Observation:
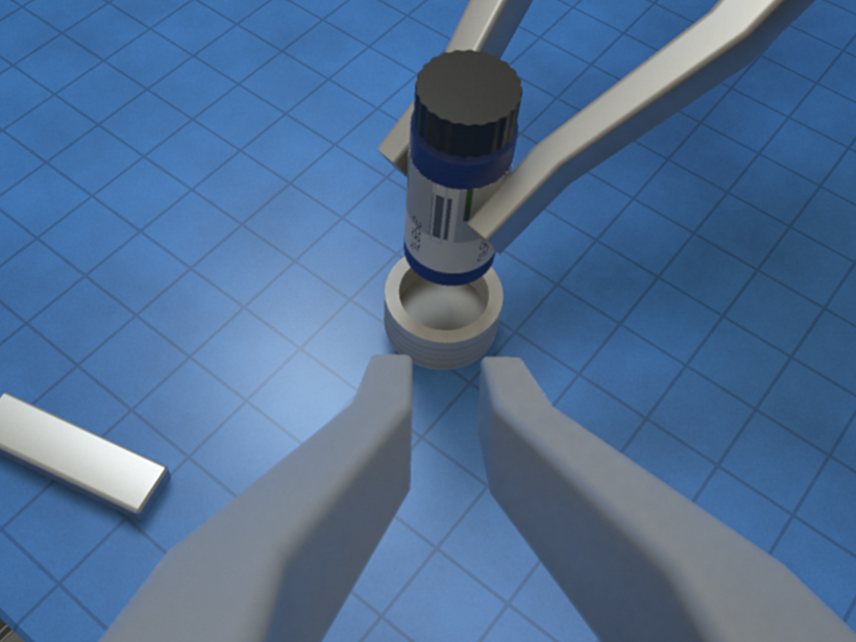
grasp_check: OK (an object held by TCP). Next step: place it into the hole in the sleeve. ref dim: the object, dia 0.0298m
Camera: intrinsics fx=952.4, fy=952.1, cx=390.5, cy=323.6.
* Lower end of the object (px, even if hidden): (449, 252)
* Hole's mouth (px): (443, 292)
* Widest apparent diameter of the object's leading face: 79 px
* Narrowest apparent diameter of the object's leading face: 62 px
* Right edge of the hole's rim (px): (488, 297)
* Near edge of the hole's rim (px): (439, 329)
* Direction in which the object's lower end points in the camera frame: [-0.02, 0.54, 0.84]
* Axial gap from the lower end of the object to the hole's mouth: 21 mm
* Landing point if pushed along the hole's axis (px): (444, 289)
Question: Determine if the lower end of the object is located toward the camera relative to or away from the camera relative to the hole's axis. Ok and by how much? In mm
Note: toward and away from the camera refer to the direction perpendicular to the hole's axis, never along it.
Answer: Away, 1 mm
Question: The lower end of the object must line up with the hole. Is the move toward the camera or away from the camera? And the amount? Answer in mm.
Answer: Toward, 1 mm
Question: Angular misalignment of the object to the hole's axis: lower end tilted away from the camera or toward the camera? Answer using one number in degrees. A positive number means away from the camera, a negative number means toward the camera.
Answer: 0
